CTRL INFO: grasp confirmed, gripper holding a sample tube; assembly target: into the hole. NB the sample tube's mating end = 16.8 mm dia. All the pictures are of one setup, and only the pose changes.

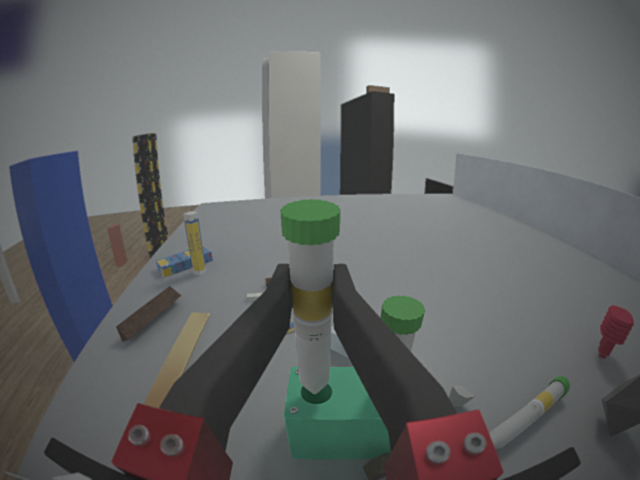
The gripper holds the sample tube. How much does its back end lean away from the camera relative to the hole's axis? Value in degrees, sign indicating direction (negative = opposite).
-7
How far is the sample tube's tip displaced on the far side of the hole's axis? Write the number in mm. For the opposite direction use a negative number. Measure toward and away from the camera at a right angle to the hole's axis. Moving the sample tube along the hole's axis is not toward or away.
0
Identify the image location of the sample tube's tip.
[314, 391]
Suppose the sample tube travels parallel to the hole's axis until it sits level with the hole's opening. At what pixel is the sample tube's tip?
[314, 391]
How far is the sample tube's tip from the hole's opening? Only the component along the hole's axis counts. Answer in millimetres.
0 mm

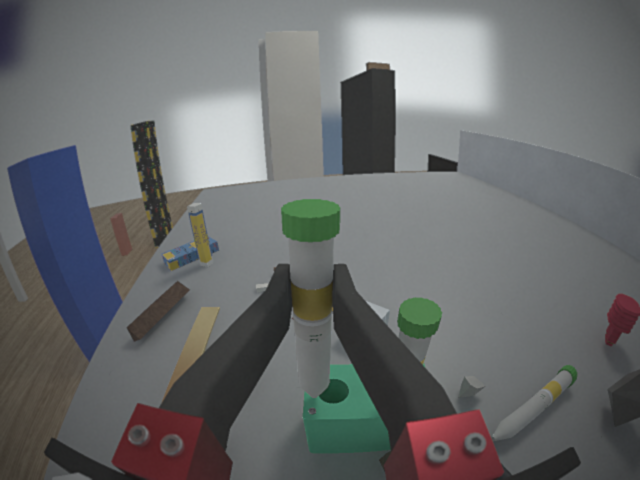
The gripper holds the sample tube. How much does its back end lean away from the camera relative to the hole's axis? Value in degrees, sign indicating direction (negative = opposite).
0
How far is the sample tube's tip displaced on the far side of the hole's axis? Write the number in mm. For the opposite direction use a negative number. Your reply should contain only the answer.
-4
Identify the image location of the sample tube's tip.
[314, 395]
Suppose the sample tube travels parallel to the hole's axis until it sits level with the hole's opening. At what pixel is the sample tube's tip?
[314, 397]
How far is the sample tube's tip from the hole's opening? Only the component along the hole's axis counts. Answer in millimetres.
2 mm

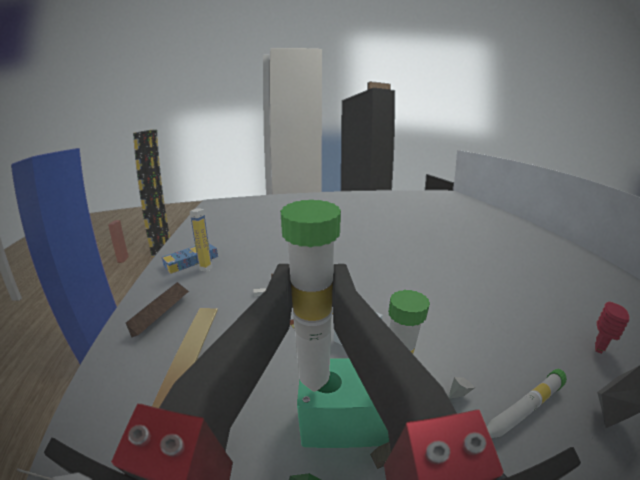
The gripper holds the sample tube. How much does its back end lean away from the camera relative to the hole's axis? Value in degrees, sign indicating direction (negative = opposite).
-7
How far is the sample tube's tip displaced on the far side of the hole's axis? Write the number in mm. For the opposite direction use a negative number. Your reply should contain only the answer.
-8
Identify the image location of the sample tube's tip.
[314, 388]
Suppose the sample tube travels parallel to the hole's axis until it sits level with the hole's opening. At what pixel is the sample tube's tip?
[314, 391]
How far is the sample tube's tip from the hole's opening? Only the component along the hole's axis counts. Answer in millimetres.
3 mm

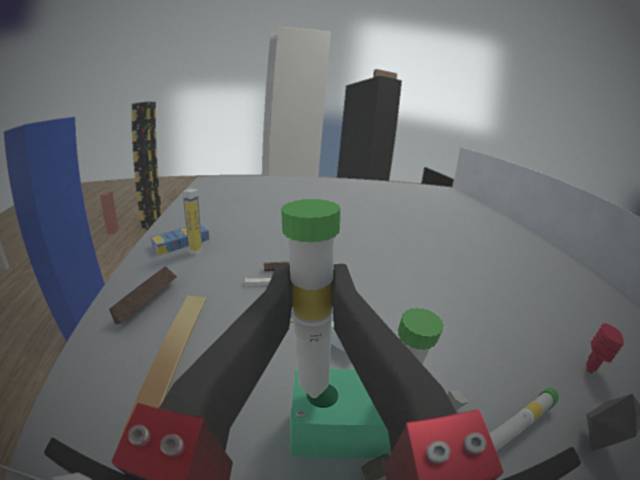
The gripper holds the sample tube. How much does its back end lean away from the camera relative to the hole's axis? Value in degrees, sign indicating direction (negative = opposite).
-1
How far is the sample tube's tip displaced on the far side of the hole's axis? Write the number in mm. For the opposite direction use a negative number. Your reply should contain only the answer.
-1
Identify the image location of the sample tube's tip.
[314, 395]
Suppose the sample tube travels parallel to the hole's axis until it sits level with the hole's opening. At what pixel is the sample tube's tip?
[314, 395]
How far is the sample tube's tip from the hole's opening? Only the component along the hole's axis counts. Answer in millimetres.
0 mm

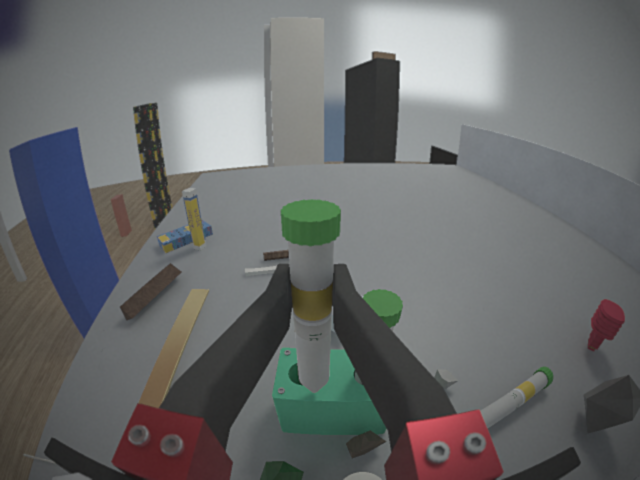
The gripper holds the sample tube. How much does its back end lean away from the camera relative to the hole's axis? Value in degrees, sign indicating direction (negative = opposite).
0
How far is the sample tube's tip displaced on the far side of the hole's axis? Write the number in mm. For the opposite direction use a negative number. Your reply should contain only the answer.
-15
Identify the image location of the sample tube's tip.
[314, 389]
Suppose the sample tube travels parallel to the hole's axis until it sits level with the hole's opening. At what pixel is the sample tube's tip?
[314, 392]
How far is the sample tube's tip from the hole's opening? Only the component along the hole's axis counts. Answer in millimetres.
3 mm

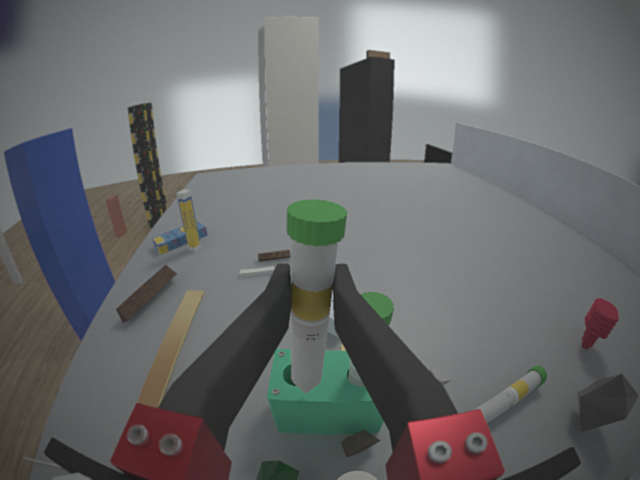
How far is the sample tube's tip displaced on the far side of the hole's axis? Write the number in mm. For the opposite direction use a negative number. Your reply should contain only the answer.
-17
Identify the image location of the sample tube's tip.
[305, 389]
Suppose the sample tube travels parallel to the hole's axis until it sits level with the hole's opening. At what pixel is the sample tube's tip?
[306, 394]
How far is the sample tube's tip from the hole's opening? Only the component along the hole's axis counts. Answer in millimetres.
6 mm

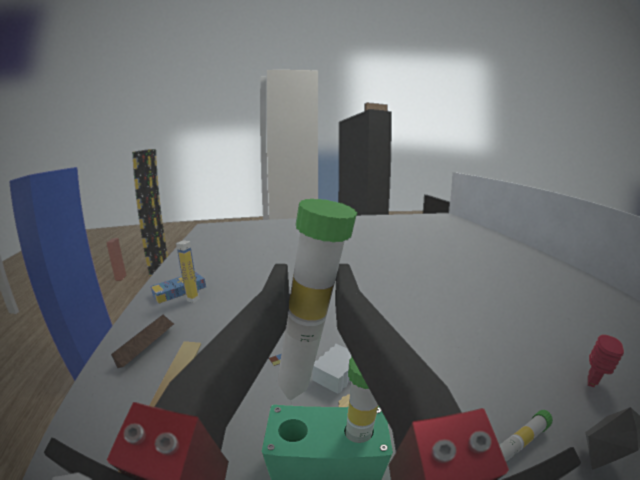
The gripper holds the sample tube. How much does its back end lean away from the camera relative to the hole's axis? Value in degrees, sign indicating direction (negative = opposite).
-7
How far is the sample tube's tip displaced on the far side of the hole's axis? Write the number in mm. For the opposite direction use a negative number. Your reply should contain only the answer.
4
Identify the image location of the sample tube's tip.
[290, 396]
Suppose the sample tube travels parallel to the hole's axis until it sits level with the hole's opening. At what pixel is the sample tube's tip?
[293, 424]
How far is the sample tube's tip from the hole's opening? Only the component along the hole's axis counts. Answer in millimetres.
30 mm

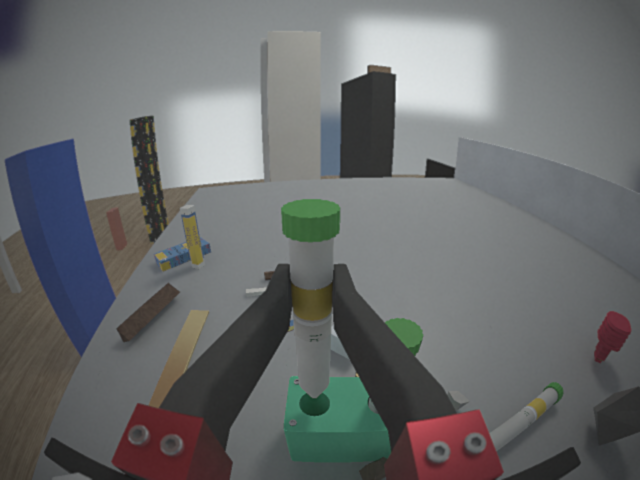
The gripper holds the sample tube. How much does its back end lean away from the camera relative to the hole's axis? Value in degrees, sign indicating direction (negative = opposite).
0
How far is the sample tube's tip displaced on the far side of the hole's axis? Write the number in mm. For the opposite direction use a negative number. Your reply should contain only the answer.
0
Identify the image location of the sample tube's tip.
[314, 395]
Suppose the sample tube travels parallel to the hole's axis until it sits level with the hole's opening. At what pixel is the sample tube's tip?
[314, 403]
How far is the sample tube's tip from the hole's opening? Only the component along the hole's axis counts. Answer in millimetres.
10 mm
